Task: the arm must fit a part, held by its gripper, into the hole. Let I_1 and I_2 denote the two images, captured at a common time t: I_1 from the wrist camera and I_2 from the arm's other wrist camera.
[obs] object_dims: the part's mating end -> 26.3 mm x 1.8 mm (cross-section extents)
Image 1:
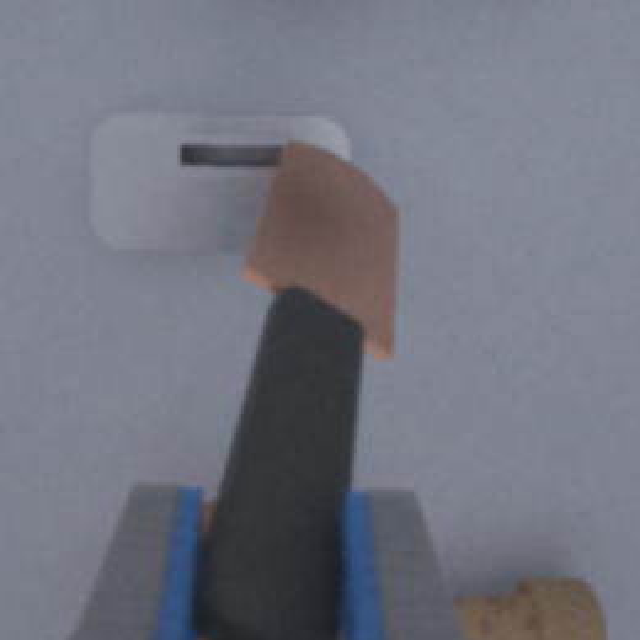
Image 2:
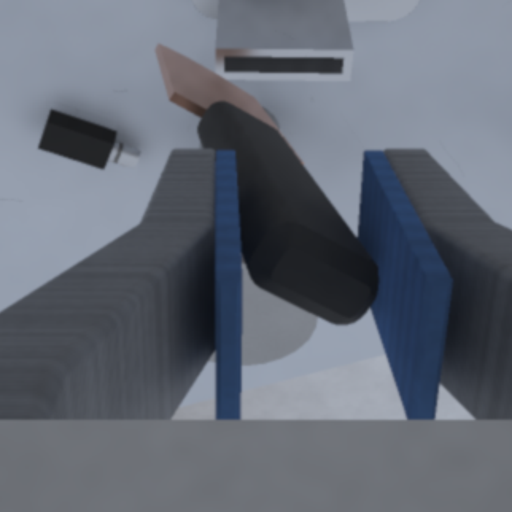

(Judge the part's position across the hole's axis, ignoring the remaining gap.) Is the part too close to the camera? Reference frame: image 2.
Yes.
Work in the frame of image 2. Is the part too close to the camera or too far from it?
Too close
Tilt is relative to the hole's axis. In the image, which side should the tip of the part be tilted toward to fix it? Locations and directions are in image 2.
Right
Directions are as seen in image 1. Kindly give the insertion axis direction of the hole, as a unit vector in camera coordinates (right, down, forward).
[-0.02, -0.12, 0.99]
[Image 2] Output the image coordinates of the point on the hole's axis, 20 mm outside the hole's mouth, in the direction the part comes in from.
(286, 112)
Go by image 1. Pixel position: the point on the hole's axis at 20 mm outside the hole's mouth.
(248, 159)
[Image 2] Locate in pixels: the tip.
(202, 67)
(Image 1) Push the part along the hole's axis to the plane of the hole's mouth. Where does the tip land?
(343, 161)
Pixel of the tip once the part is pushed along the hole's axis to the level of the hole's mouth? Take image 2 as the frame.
(202, 61)
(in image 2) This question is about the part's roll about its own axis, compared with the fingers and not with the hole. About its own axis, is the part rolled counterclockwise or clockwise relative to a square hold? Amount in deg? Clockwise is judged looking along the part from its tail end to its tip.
Clockwise, 31 degrees
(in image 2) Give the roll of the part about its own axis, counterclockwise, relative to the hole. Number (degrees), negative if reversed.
-32
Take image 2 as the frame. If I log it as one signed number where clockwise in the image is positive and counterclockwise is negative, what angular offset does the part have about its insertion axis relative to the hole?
32°
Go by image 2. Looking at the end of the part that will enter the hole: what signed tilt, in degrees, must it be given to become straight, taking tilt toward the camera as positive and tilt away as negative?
21°
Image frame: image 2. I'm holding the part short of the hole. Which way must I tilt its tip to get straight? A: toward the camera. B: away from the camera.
A
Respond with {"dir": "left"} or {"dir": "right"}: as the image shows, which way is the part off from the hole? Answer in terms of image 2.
{"dir": "left"}
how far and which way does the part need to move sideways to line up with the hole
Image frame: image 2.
19.8 mm right
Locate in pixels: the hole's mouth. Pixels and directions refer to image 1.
(249, 156)
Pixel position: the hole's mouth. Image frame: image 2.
(283, 65)
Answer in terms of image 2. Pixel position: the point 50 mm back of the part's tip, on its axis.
(231, 119)
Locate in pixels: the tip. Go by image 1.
(345, 162)
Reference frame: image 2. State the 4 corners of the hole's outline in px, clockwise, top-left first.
(224, 56), (344, 57), (342, 73), (224, 72)
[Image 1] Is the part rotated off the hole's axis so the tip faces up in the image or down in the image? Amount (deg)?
Up, 21 degrees
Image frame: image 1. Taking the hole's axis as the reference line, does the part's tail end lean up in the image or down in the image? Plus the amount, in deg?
Down, 21 degrees
